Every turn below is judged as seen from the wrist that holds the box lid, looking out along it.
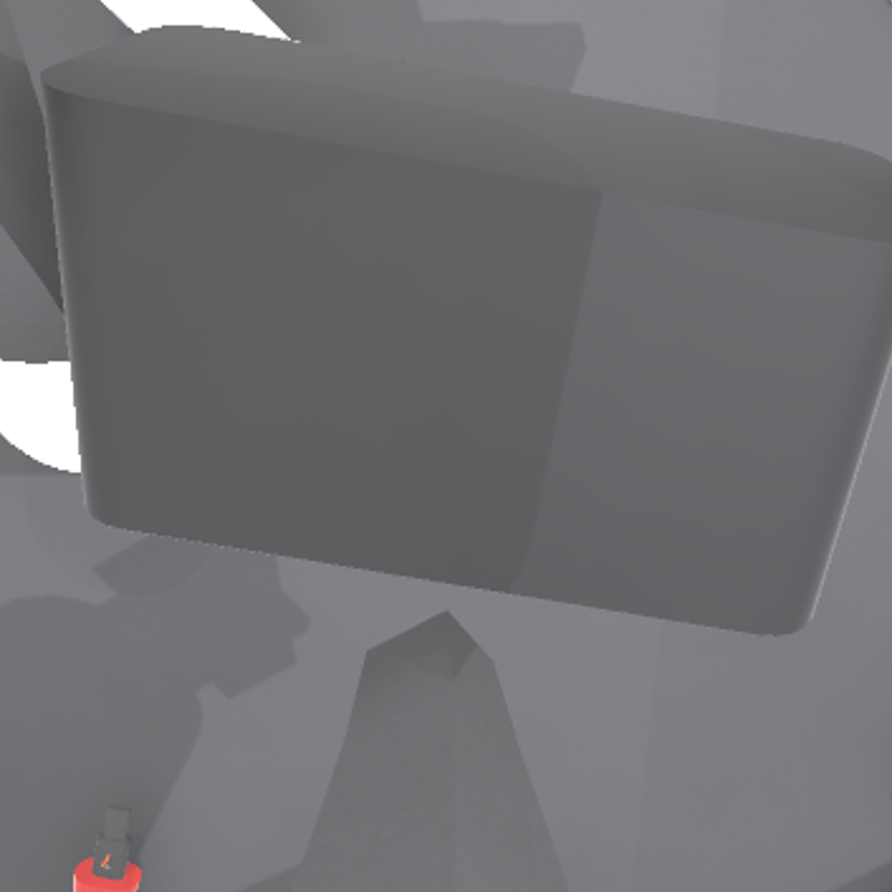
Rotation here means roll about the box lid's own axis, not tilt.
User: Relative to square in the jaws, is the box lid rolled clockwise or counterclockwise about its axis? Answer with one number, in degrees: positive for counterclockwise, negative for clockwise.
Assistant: -6
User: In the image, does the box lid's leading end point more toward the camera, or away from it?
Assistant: Away
